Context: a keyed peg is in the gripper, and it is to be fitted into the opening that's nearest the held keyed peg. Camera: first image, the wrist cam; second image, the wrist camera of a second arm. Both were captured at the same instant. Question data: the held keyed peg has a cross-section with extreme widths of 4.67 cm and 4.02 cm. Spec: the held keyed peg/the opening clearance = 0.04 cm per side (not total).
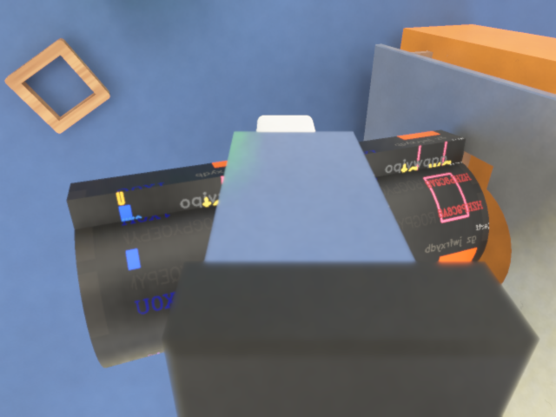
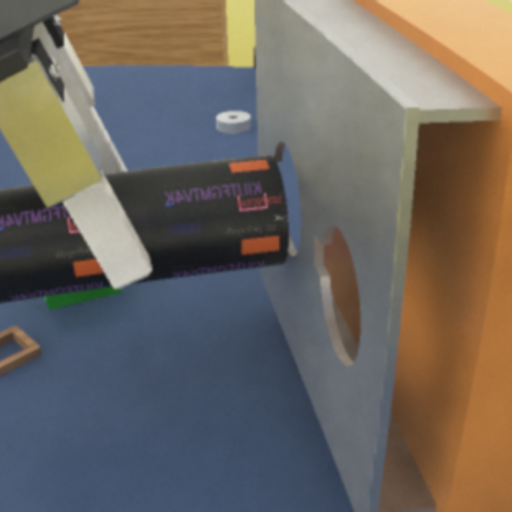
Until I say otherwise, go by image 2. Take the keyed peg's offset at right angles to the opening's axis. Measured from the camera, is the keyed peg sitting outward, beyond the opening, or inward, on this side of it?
Outward

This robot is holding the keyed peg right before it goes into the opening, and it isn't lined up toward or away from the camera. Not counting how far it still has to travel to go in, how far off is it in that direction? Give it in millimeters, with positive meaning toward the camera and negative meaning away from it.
-7.7 mm

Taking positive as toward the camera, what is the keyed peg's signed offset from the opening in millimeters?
-7.7 mm

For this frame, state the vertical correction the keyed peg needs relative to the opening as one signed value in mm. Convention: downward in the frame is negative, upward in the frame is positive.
+3.6 mm

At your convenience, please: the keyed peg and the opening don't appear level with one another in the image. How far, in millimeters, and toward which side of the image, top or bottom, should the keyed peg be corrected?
Toward the top, 3.6 mm

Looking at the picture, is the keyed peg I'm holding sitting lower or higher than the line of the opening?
lower
